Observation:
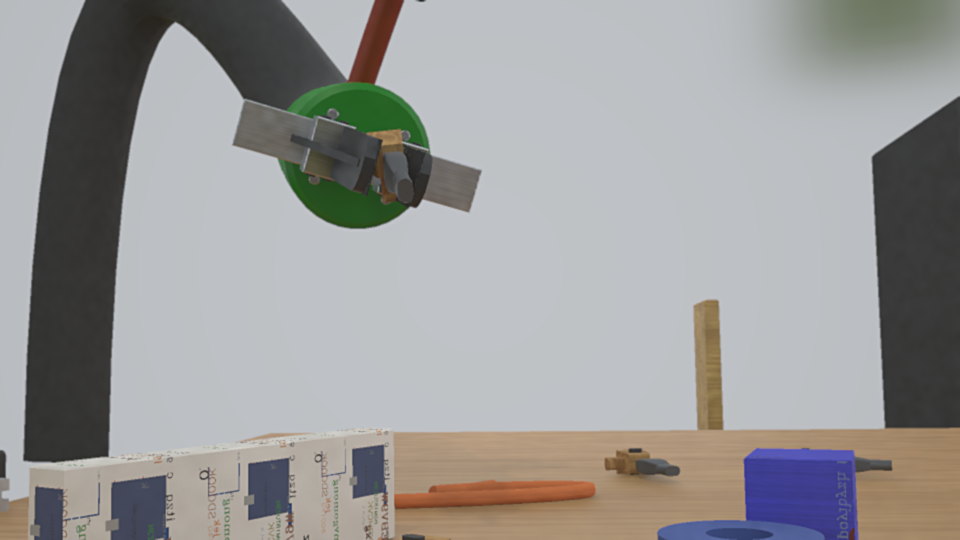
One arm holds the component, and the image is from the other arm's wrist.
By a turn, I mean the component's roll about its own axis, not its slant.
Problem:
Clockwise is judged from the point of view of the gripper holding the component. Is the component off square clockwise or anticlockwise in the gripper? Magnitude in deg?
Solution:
Clockwise, 23 degrees

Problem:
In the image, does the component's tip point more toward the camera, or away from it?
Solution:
Toward

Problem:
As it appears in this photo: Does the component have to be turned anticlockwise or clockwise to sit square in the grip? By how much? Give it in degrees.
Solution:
Clockwise, 23 degrees
